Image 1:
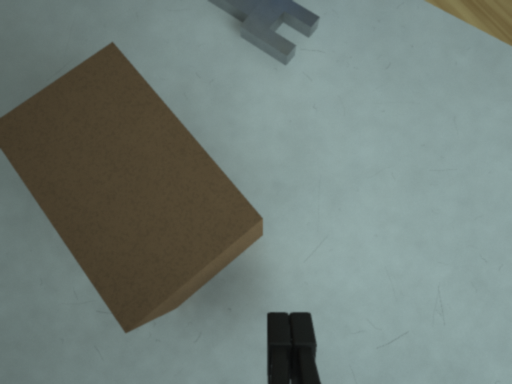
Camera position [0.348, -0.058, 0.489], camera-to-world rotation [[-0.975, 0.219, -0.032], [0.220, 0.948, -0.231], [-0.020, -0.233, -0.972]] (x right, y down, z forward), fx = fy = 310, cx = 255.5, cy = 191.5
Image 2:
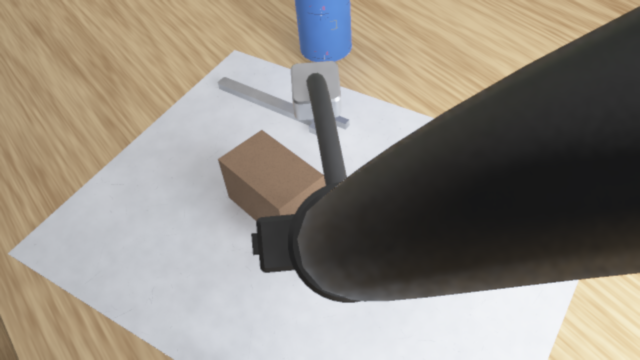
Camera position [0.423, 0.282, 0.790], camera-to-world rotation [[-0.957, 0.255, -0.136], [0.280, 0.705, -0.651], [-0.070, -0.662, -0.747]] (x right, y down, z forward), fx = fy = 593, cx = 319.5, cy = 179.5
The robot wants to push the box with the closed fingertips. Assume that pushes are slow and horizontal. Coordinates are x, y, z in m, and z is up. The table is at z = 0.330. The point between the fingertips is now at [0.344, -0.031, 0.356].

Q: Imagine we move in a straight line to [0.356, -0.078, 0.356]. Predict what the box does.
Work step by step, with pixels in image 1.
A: The push goes from [288, 332] to [233, 224].
In image 1, it goes mostly up.
The center of mass is at [148, 190].
The push's line passes right of the center of mass.
Pushing up, right of the center of mass, turns it counterclockwise.
Answer: It slides, and turns counterclockwise by about 10° (seen from above).

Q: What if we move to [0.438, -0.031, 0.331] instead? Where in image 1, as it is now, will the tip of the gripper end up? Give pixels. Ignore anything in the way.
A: [86, 368]
